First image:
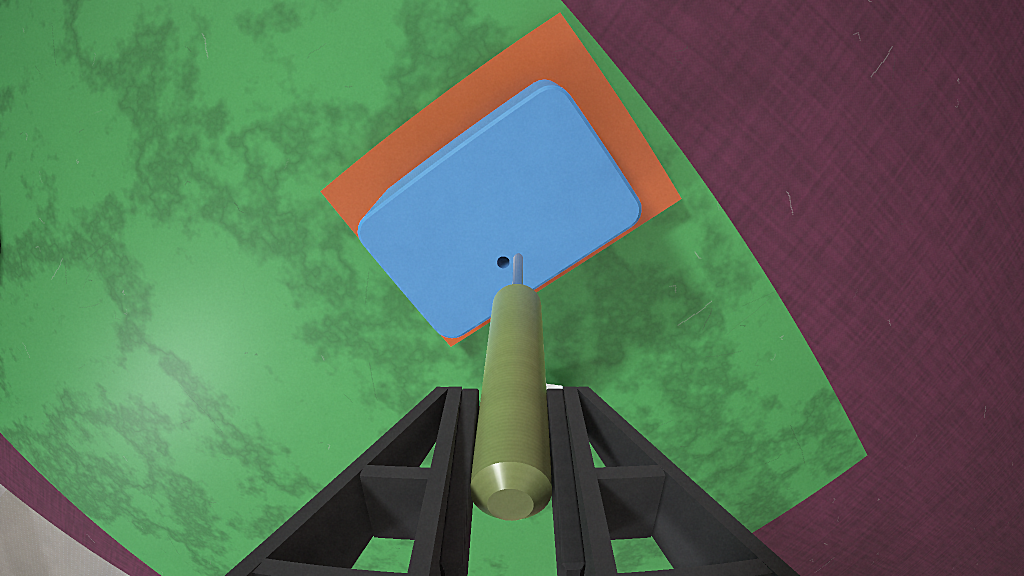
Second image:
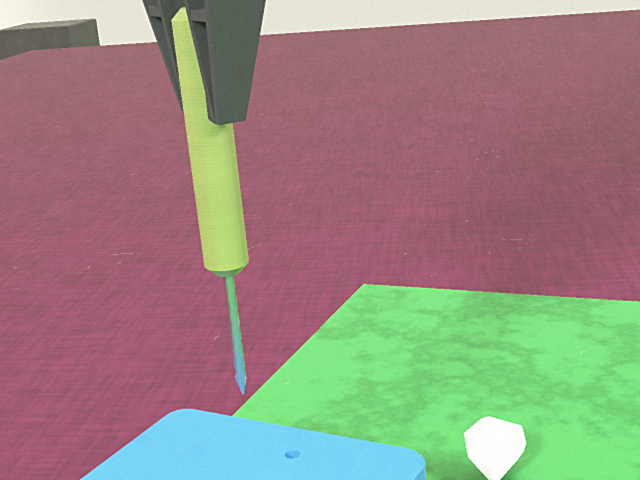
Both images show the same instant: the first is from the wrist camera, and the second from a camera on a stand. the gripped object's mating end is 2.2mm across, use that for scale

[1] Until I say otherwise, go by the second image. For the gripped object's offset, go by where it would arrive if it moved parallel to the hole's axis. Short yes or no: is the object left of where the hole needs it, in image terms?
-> Yes
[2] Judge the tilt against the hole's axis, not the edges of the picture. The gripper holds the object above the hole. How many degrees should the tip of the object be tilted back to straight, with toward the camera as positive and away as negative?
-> +2°
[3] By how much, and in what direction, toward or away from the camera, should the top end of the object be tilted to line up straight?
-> 2° away from the camera
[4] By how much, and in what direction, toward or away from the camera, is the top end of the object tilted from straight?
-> 2° toward the camera
